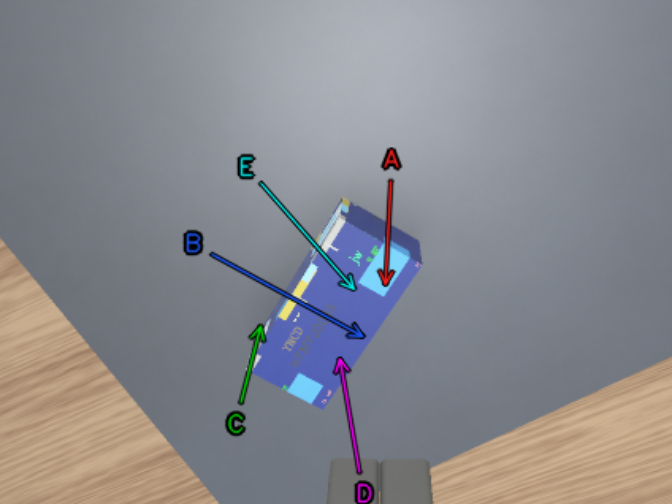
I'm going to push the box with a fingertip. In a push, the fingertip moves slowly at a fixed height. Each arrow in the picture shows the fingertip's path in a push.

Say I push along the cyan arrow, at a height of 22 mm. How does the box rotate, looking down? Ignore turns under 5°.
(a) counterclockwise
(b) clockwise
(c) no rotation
b
